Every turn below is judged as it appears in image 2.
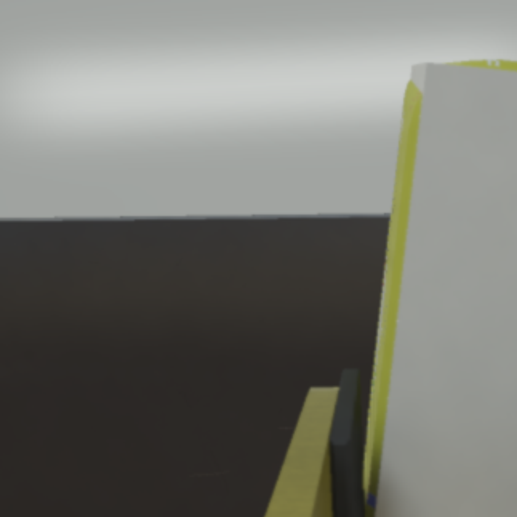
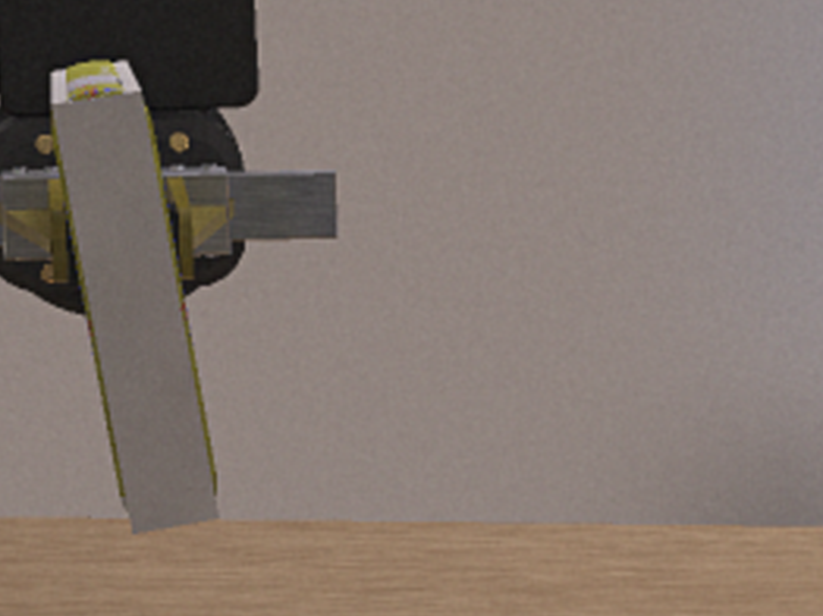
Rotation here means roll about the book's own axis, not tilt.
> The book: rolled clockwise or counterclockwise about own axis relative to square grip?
counterclockwise

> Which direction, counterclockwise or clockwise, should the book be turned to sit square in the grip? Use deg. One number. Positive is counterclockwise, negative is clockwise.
-8

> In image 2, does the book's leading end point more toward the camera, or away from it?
toward
